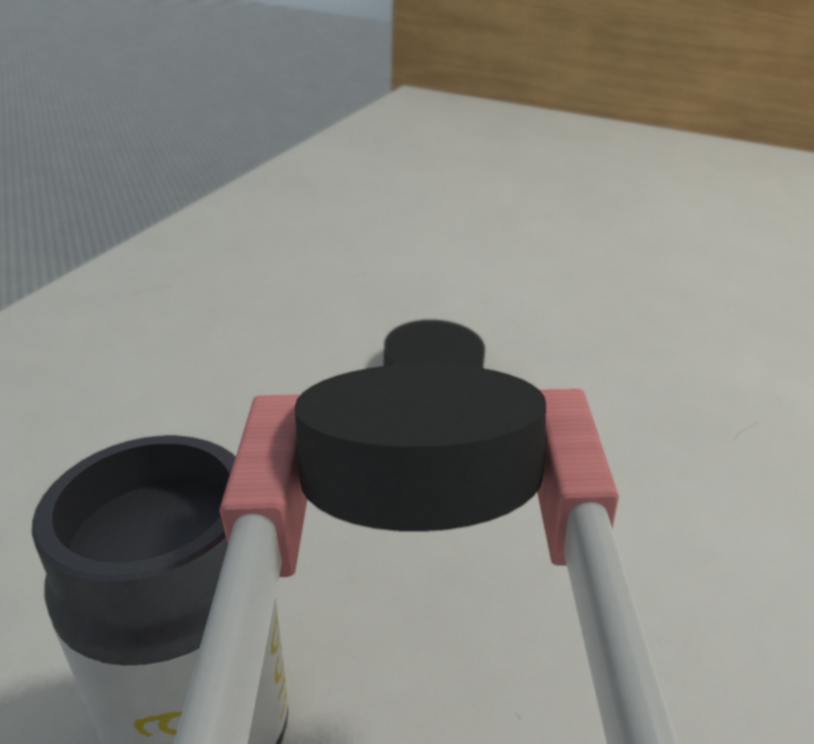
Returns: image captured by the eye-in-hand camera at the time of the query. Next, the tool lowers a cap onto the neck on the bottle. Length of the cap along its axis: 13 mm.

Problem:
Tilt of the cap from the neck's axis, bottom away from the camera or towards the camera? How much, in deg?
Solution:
towards, 18°
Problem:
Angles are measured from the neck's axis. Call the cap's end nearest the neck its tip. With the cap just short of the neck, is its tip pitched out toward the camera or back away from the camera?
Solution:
Out toward the camera
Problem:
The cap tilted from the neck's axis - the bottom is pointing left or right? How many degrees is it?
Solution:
left, 1°
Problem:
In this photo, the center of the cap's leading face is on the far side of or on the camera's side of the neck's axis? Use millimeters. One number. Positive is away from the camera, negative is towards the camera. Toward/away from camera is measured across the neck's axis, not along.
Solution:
-13.1
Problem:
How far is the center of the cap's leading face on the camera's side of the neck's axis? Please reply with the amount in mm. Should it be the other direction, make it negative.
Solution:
13.1
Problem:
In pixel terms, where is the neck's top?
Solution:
(145, 497)
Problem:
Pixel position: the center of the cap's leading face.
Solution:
(423, 472)
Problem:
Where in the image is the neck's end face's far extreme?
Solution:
(152, 436)
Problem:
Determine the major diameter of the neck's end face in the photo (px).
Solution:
216 px
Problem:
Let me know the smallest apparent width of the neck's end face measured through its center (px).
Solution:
130 px
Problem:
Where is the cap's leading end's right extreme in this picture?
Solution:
(534, 458)
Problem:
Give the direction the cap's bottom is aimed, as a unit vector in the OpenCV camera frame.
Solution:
[-0.01, 0.96, 0.29]
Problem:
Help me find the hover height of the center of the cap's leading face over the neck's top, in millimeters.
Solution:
9.6 mm
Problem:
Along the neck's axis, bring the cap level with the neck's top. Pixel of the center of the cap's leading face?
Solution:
(420, 514)
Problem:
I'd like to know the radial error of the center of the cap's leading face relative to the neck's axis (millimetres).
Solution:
45.4 mm
